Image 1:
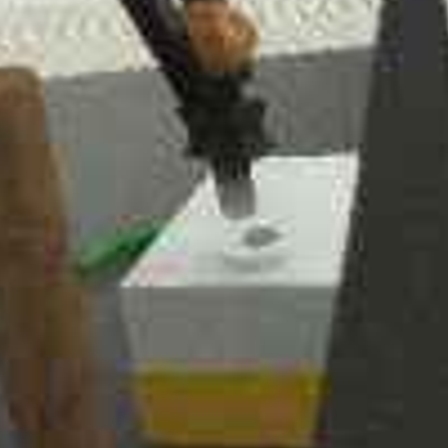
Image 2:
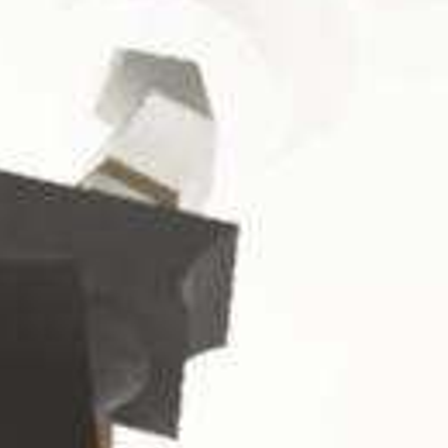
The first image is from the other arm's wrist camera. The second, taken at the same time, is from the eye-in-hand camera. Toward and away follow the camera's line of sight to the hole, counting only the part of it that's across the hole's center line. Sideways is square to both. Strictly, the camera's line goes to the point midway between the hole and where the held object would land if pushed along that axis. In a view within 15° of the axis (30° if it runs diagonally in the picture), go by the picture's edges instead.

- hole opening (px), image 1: x=259, y=237
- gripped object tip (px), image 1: x=241, y=211
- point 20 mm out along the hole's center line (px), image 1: x=248, y=173
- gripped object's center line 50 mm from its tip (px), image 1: x=209, y=46
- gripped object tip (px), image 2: x=168, y=146
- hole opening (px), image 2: x=154, y=105
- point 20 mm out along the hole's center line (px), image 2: x=85, y=219
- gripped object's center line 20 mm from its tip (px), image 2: x=96, y=260
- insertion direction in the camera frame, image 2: [0.34, -0.53, 0.77]
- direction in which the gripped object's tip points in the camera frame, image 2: [0.35, -0.50, 0.79]
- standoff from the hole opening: 8.2 mm
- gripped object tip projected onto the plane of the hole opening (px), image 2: x=194, y=101
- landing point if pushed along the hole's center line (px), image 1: x=246, y=237
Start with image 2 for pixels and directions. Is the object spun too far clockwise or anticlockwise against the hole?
clockwise
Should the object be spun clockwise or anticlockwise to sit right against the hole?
anticlockwise
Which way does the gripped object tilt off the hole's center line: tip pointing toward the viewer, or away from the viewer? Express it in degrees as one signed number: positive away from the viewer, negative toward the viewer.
2
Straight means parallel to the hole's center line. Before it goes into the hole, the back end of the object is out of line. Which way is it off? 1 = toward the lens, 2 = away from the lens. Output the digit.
1
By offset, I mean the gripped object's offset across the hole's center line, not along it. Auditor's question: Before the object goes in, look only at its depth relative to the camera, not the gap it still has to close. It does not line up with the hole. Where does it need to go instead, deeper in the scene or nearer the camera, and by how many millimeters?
Deeper in the scene, 2.7 mm
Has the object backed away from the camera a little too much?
No
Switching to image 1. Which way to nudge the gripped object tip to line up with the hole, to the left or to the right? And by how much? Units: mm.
right, 3.7 mm
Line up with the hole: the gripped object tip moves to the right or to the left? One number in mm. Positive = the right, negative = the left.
3.7
